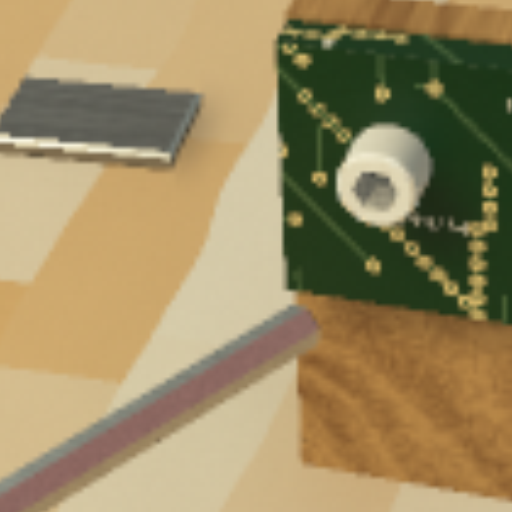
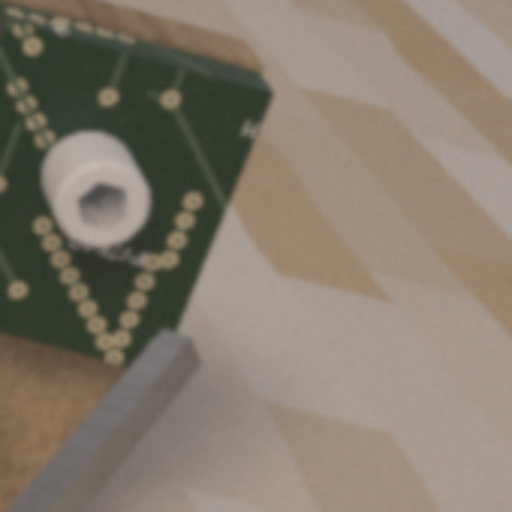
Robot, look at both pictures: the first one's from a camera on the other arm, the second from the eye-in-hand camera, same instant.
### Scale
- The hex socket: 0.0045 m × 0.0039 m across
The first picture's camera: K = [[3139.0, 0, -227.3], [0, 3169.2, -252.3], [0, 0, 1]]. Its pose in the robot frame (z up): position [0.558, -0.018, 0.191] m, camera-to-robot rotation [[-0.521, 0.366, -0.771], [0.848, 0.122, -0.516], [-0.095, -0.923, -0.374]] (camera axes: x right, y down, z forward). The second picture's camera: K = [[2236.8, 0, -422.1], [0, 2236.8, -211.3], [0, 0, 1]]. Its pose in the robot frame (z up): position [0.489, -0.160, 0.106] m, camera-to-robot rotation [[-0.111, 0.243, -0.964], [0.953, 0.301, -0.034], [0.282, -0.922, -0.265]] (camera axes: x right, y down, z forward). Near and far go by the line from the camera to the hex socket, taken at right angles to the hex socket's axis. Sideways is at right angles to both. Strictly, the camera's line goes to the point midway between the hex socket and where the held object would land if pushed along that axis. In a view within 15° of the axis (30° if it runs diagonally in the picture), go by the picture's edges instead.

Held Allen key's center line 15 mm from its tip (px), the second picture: [100, 445]
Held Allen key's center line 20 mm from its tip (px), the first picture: [128, 432]
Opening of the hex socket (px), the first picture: [375, 191]

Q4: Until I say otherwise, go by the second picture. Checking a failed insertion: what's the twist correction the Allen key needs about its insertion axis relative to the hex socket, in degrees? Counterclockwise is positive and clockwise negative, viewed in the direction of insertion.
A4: -16°

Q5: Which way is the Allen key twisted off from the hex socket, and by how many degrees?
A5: Counterclockwise, 16°

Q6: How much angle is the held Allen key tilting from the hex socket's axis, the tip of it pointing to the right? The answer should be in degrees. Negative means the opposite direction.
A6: 28
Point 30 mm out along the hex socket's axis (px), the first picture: [284, 368]
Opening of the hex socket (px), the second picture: [103, 206]
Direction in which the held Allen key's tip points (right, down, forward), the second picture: [0.55, -0.19, 0.81]
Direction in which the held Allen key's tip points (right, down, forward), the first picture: [0.82, -0.38, 0.42]
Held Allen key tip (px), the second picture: [176, 354]
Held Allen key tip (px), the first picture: [307, 322]

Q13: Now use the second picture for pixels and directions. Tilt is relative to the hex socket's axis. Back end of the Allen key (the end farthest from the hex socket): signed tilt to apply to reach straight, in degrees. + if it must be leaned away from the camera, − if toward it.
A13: 19°

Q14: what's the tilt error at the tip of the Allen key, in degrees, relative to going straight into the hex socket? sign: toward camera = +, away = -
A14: -19°
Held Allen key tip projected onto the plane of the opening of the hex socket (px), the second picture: [102, 207]
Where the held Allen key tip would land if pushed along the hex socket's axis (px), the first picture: [374, 192]
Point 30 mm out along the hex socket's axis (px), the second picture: [205, 409]

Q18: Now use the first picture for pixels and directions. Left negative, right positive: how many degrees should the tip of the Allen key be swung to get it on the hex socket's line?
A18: -26°

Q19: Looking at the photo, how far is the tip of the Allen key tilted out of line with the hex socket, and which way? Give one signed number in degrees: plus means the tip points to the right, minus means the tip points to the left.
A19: 26°
